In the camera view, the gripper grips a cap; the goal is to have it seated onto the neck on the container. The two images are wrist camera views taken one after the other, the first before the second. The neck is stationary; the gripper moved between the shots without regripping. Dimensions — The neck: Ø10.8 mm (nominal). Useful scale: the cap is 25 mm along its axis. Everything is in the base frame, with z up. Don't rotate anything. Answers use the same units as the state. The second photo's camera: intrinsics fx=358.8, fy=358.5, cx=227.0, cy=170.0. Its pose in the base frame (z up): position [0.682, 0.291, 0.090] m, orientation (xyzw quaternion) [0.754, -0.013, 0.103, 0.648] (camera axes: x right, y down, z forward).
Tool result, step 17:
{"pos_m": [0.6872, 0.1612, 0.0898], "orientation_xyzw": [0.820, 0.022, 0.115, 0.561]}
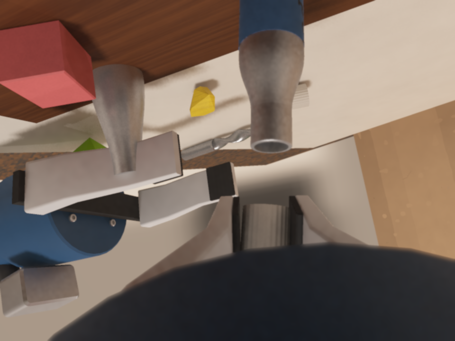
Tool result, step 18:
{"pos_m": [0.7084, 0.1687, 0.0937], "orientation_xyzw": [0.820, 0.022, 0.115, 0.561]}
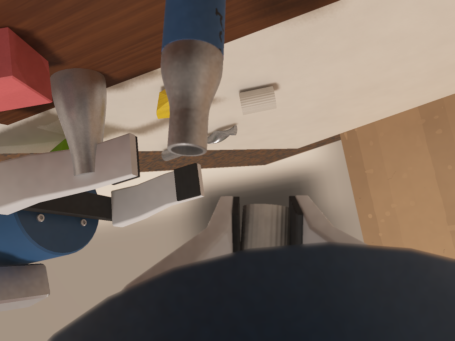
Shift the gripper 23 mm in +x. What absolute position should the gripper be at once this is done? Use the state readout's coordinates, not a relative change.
[0.7314, 0.1687, 0.0937]

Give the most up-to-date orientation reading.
[0.820, 0.022, 0.115, 0.561]

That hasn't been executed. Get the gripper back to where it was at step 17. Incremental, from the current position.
[-0.0212, -0.0075, -0.0039]
